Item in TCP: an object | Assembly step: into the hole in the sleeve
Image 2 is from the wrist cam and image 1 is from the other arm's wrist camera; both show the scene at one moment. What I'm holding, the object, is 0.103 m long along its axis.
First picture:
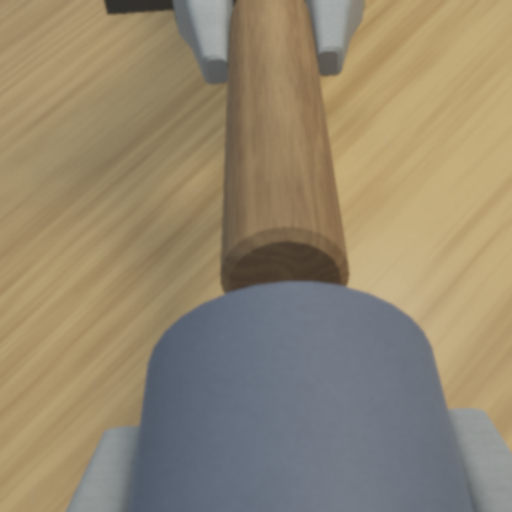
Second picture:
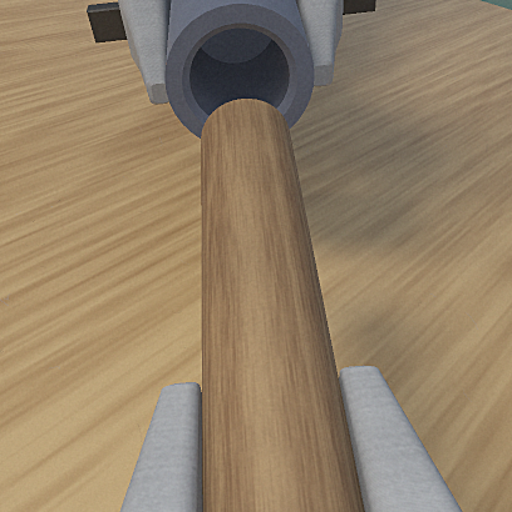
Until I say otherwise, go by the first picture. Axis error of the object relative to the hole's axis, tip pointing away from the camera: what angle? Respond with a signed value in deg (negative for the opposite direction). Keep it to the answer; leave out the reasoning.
0.0

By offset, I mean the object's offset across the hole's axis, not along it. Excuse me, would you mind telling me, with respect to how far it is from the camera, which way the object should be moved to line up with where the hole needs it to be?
Nearer the camera

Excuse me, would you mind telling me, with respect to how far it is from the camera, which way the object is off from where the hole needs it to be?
Too far from the camera
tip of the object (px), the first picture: (285, 285)
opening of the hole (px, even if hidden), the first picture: (290, 386)
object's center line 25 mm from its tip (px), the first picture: (280, 195)
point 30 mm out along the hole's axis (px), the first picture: (282, 248)
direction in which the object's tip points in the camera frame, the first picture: [0.02, 0.77, -0.64]
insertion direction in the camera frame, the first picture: [0.02, 0.77, -0.64]
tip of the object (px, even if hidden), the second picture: (245, 137)
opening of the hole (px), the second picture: (240, 83)
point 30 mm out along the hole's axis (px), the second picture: (246, 144)
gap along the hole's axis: 23.3 mm
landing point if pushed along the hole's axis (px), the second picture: (240, 91)
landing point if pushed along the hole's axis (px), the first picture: (291, 395)
